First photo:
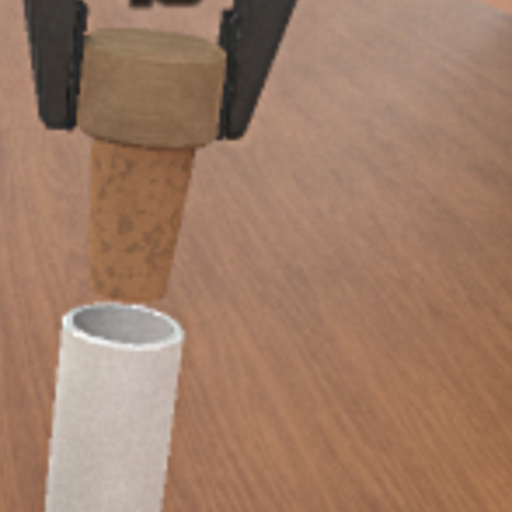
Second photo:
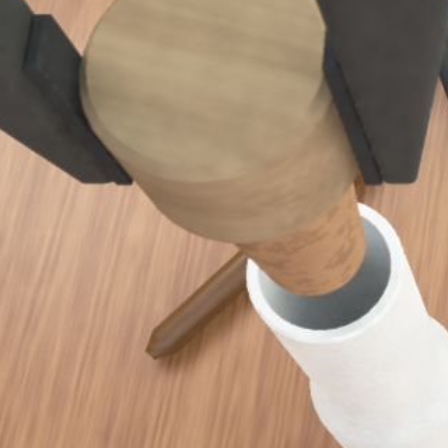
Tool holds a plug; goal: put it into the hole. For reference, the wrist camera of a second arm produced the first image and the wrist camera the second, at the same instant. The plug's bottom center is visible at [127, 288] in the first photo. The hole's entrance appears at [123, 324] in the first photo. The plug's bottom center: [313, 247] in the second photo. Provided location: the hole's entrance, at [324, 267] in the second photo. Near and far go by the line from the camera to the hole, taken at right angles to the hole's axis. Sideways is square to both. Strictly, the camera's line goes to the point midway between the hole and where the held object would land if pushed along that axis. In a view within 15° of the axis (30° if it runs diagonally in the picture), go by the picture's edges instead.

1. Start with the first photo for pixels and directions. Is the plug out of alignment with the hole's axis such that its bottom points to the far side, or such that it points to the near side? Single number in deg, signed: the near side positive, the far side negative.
0
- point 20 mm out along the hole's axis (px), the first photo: [136, 204]
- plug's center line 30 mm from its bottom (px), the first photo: [148, 104]
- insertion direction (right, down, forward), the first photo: [-0.12, 0.95, 0.30]
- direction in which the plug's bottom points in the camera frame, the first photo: [-0.12, 0.95, 0.30]
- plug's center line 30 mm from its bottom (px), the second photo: [240, 118]
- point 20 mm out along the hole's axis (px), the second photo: [284, 195]
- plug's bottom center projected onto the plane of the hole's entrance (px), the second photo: [324, 267]
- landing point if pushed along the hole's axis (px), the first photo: [123, 324]

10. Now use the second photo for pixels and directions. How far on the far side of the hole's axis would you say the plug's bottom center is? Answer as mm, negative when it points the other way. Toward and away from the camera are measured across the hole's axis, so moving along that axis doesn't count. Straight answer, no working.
0
